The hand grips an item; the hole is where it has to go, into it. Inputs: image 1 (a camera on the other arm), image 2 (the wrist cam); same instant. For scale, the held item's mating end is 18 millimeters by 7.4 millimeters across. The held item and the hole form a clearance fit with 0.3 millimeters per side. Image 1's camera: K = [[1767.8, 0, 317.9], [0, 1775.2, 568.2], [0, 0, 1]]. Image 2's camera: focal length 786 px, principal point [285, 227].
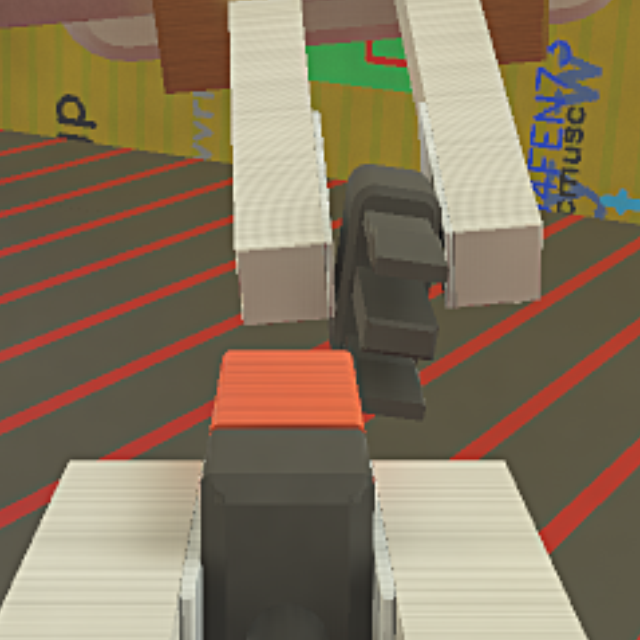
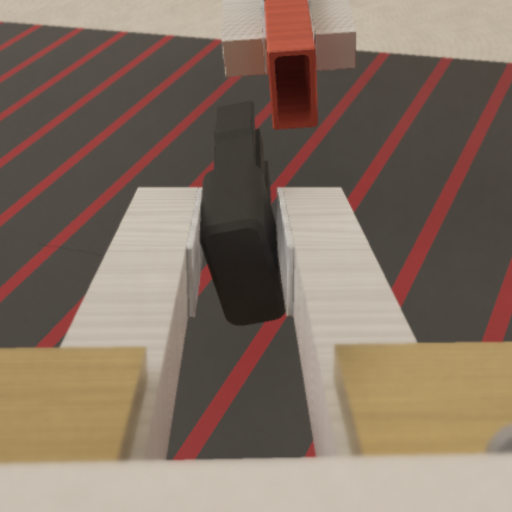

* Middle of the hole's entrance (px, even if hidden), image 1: [287, 472]
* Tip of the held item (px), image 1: [400, 340]
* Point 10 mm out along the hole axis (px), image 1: [287, 444]
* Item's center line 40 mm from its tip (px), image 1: [380, 260]
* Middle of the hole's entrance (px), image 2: [293, 90]
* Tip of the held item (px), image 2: [243, 138]
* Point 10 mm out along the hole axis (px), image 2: [295, 113]
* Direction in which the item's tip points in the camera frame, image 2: [-0.05, -0.61, 0.79]
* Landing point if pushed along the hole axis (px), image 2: [242, 70]
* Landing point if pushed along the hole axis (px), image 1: [419, 400]

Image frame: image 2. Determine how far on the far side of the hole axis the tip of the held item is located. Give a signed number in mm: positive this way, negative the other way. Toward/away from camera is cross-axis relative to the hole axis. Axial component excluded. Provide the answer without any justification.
-6

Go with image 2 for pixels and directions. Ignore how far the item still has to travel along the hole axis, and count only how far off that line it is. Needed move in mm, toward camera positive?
-6 mm

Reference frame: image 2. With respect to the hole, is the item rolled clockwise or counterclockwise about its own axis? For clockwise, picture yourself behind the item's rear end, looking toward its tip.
Counterclockwise

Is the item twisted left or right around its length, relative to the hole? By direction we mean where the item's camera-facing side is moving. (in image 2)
Left

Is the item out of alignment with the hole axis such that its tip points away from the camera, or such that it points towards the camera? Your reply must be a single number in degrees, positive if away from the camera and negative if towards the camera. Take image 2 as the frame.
+3

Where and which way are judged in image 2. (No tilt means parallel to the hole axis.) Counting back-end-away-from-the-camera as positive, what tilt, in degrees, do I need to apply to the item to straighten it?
3 degrees

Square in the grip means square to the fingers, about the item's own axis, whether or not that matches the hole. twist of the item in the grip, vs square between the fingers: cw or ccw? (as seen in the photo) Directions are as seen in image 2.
ccw

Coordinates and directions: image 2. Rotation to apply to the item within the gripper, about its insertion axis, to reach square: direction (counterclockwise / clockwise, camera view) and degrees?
clockwise, 13°

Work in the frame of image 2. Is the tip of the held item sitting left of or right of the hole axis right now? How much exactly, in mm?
Left, 12 mm
